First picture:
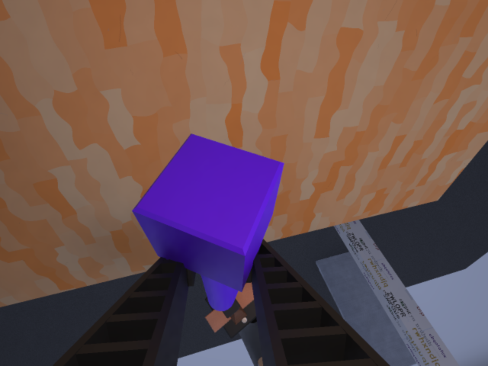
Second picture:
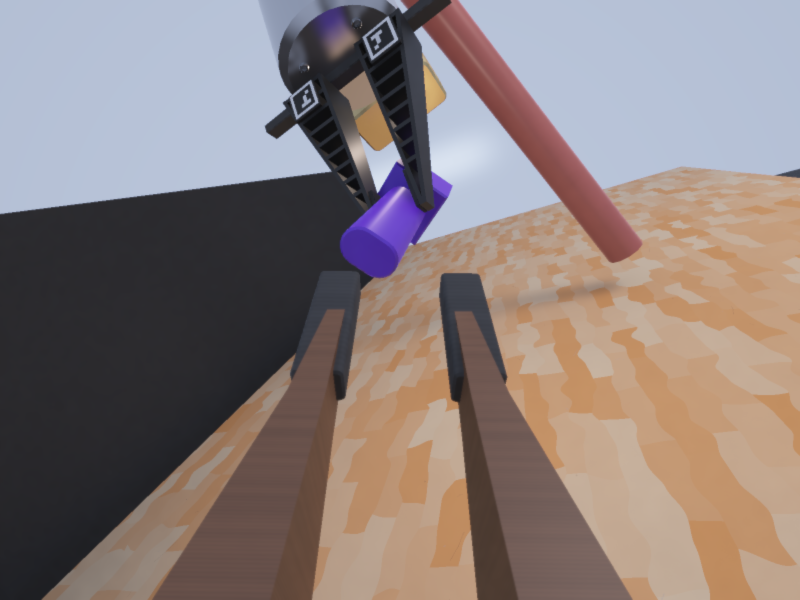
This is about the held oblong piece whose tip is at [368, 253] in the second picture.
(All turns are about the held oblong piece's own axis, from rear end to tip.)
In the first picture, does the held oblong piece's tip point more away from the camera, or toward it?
Away

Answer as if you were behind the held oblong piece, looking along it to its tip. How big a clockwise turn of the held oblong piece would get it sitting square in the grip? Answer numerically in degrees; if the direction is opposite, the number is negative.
-26

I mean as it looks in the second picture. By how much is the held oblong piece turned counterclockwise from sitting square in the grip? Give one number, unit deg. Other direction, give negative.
26

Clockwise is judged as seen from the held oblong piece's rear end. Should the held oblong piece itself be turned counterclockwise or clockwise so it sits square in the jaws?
Counterclockwise

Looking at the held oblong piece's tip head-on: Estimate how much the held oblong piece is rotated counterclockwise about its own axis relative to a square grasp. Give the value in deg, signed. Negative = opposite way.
26
